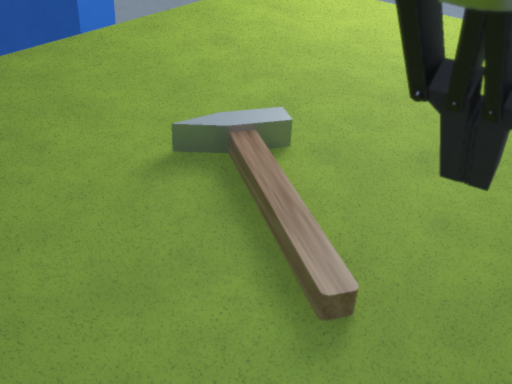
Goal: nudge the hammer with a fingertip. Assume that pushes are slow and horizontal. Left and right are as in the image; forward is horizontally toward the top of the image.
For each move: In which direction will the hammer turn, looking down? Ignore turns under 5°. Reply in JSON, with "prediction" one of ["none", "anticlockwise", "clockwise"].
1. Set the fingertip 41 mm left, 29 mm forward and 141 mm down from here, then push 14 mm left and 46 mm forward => {"prediction": "none"}
